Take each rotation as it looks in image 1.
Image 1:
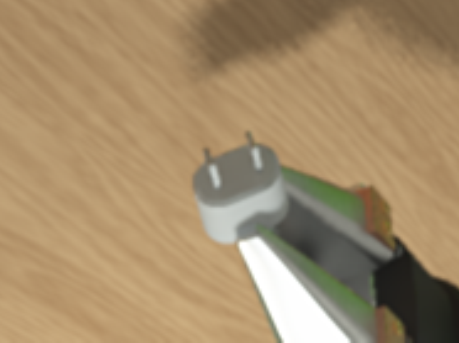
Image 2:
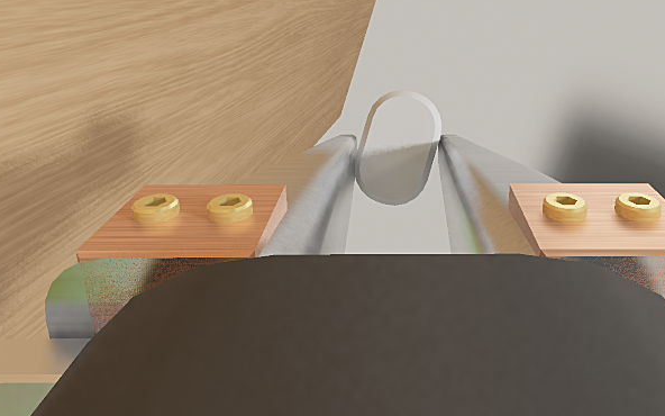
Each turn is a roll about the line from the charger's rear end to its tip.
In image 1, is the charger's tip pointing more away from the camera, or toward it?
Toward
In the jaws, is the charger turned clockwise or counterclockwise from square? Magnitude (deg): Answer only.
16° counterclockwise
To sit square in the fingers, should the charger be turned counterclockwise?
No
